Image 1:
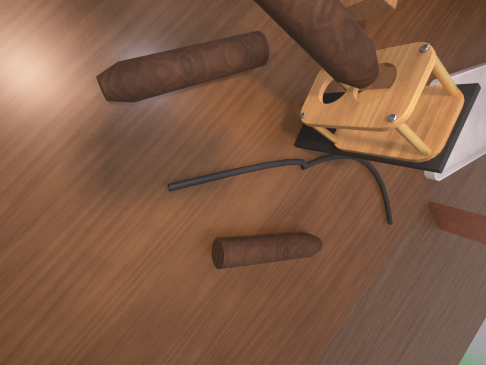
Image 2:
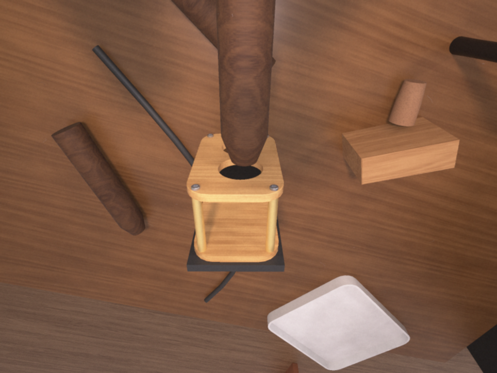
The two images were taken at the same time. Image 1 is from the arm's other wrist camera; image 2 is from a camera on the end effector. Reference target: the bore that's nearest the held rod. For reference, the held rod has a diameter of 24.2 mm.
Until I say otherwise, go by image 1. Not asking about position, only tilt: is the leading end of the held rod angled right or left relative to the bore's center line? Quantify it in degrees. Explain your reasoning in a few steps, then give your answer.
Leading end at [366, 77]
50 mm back along its center line: [310, 15]
If it were straight, that would be at [309, 16]
The difference has a component of 2.0 px right
At about 2.55 px/mm, that's 2.0 / 2.55 = 0.8 mm
Its back end leans asin(0.8 / 50) = 1° that way, so its leading end points left
=> left, 1 degree

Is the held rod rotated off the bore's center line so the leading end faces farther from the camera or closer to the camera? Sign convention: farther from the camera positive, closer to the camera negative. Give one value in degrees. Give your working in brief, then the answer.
If it were straight, the held rod would be seen about 50° from end-on
It's seen about 50° from end-on
Its back end leans 50 - 50 = 0°
=> 0

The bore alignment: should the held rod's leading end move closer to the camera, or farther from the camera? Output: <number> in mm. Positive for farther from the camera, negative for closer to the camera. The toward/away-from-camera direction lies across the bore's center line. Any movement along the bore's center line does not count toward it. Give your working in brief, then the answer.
Image 1: leading end at [366, 77], bore at [373, 82]
Image 2: leading end at [244, 159], bore at [240, 168]
Let g be the gap along the axis, d the offset away from image 1's camera, and s the offset to the right in image 1
s ≈ -0.7 mm
In image 1 it looks 5.1 mm out along the axis: 0.75 g + 0.66 d = 5.1
In image 2 it looks 2.0 mm across the axis (right is positive): 0.62 d + 0.78 s = 2.0
Solving: g = 3.2 mm, d = 4.1 mm
=> -4.1
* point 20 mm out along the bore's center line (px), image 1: [353, 61]
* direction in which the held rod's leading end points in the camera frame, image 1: [0.76, 0.36, 0.54]
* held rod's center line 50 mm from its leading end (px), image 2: [245, 60]
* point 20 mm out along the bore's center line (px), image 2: [240, 133]
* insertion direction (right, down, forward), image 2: [-0.01, 0.85, 0.53]
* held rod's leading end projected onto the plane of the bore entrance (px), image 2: [244, 165]
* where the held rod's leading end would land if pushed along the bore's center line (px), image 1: [369, 80]
